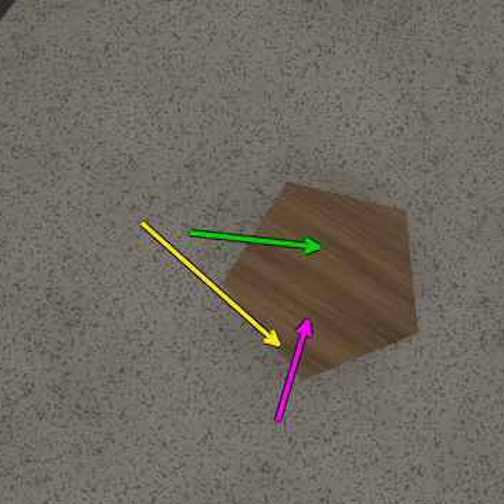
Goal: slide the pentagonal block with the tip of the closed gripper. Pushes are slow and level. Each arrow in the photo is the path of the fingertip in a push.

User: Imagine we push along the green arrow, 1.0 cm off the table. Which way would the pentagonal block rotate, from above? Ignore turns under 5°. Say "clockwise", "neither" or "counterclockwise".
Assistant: clockwise
